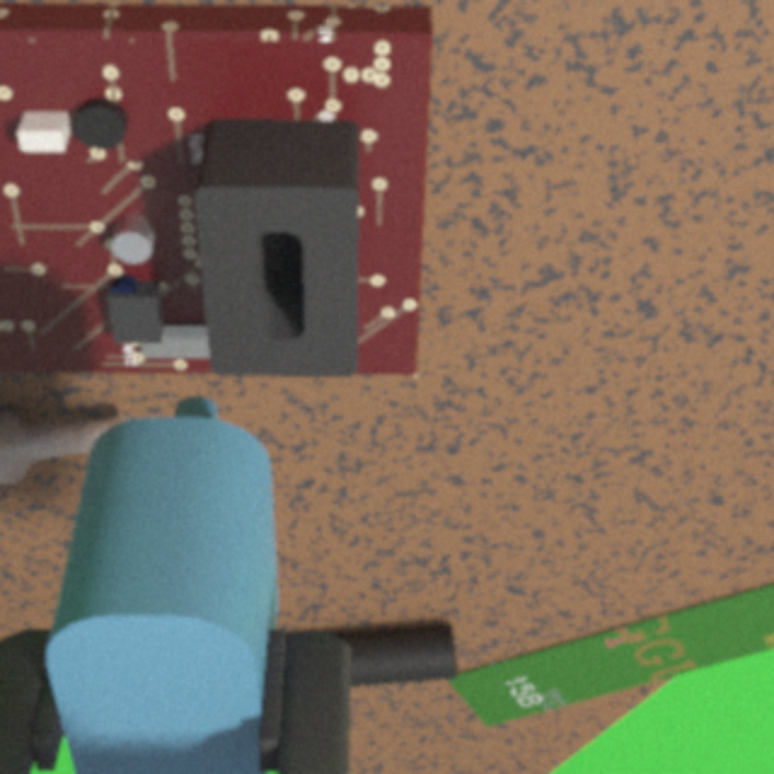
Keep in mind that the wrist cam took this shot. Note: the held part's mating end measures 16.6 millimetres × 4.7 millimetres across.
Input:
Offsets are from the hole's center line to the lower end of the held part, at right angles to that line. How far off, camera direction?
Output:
8.5 mm too far from the camera.
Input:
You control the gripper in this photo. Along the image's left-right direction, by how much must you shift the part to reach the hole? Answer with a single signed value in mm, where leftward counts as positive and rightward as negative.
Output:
-7.7 mm
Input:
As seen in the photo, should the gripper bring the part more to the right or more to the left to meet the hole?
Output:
It should bring it more to the right.
